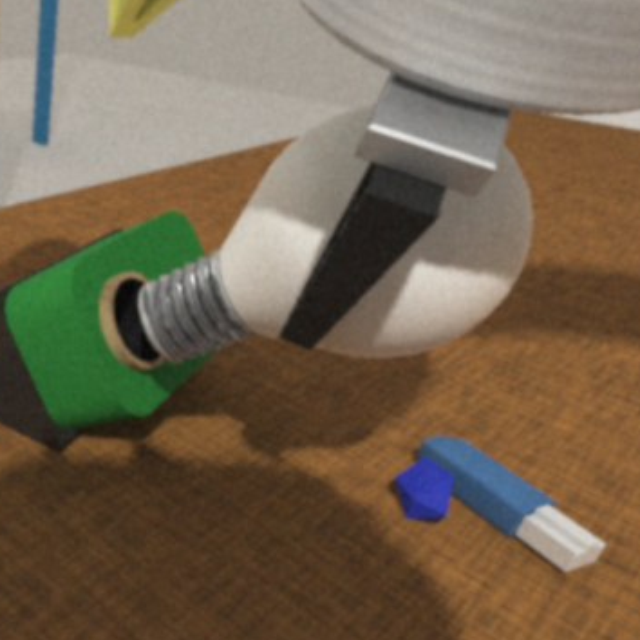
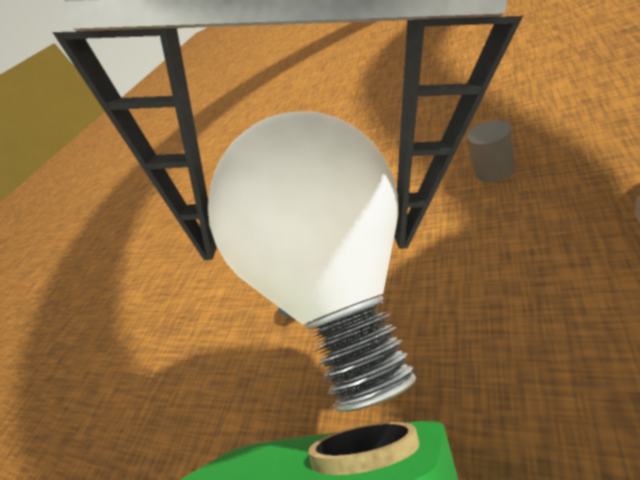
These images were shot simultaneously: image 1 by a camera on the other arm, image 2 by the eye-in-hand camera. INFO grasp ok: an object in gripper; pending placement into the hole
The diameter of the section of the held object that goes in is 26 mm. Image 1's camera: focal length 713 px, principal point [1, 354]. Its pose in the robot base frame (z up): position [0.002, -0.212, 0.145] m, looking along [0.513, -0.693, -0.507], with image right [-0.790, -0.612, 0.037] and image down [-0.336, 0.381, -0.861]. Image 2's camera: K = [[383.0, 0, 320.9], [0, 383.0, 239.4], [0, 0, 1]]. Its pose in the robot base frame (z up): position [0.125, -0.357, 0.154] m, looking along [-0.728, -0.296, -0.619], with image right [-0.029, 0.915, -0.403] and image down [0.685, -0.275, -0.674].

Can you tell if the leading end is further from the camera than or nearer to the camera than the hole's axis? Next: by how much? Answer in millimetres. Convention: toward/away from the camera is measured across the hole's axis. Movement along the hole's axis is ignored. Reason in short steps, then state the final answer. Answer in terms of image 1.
Image 1: leading end at [162, 323], hole at [140, 319]
Image 2: leading end at [375, 394], hole at [361, 438]
Let g be the gap along the axis, d the offset away from image 1's camera, and s the offset downward in image 1
s ≈ 3.0 mm
In image 1 it looks 5.4 mm out along the axis: 0.83 g + 0.56 d = 5.4
In image 2 it looks 6.6 mm across the axis (right is positive): -0.87 d + 0.5 s = 6.6
Solving: g = 10.5 mm, d = -5.9 mm
Final answer: Nearer, 5.9 mm
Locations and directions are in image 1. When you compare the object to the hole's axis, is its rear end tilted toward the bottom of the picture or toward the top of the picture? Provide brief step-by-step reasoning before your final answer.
Leading end at [162, 323]
50 mm back along its center line: [334, 251]
If it were straight, that would be at [334, 273]
The difference has a component of 21.3 px toward the top of the picture
At about 4.09 px/mm, that's 21.3 / 4.09 = 5.2 mm
Its rear end leans asin(5.2 / 50) = 6° that way, so its leading end points toward the bottom of the picture
Final answer: Up
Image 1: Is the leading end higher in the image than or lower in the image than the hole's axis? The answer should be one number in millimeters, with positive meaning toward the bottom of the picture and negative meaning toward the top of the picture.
+3.0
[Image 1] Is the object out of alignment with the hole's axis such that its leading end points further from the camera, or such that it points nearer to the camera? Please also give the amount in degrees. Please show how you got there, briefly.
If it were straight, the object would be seen about 58° from end-on
It's seen about 65° from end-on
Its rear end leans 65 - 58 = 7° further from the camera, so its leading end points nearer to the camera
Final answer: Nearer, 7 degrees
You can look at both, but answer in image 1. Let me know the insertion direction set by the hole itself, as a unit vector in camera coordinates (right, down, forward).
[-0.67, 0.21, 0.71]
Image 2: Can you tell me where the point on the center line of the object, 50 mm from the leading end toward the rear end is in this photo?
[315, 237]
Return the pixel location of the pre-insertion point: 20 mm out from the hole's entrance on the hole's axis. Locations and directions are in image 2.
[346, 365]
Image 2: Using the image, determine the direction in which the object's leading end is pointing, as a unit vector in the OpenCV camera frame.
[0.35, 0.91, -0.22]
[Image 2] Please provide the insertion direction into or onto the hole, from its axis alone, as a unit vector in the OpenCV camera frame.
[0.20, 0.95, -0.25]
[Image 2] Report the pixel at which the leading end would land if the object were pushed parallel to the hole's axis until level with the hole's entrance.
[384, 433]
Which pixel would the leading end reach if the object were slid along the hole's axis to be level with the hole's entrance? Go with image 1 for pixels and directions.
[133, 332]
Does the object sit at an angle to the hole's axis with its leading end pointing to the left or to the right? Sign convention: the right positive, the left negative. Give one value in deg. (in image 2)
+9
